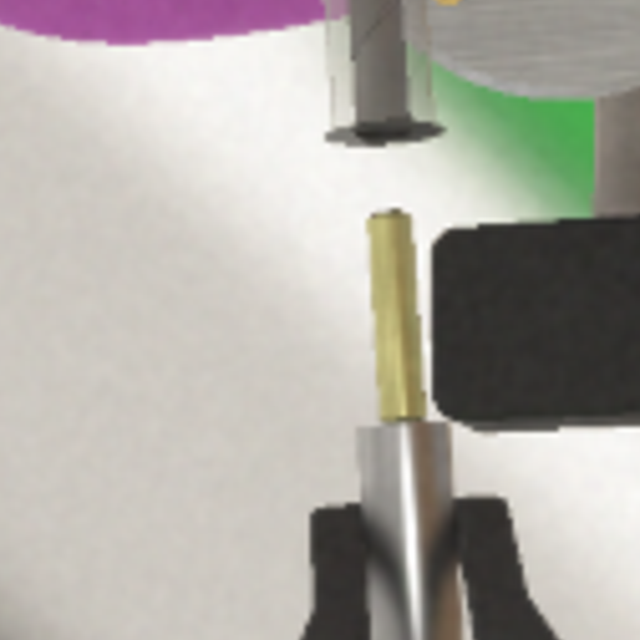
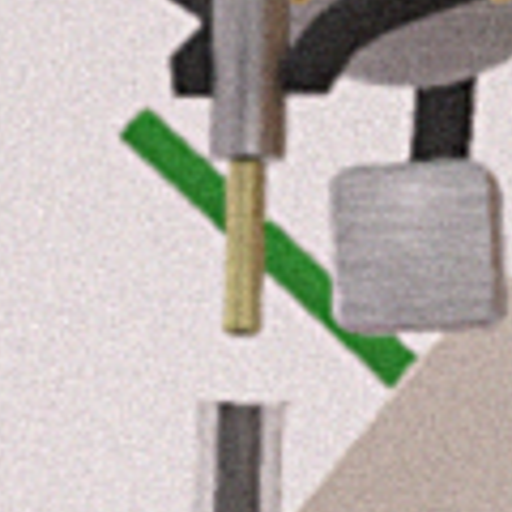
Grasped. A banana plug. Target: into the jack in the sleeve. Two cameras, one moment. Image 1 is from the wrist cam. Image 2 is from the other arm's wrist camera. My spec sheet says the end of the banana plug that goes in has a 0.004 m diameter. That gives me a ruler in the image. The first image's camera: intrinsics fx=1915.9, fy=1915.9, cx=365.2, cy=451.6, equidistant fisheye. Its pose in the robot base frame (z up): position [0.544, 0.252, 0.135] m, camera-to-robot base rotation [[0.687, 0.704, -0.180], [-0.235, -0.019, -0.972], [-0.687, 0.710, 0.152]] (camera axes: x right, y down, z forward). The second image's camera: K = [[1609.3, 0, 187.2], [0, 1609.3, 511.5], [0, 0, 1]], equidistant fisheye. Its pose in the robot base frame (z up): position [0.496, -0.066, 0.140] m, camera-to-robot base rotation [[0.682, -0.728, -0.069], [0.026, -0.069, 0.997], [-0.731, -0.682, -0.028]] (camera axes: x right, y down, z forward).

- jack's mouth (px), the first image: [383, 133]
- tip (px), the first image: [389, 212]
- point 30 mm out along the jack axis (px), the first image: [407, 489]
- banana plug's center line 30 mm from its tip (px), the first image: [413, 569]
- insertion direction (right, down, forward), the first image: [-0.06, -1.00, 0.04]
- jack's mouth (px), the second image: [240, 402]
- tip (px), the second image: [242, 336]
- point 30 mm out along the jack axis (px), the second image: [249, 108]
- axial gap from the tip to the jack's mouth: 6.7 mm
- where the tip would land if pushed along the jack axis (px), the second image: [239, 402]
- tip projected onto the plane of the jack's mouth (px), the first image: [384, 134]
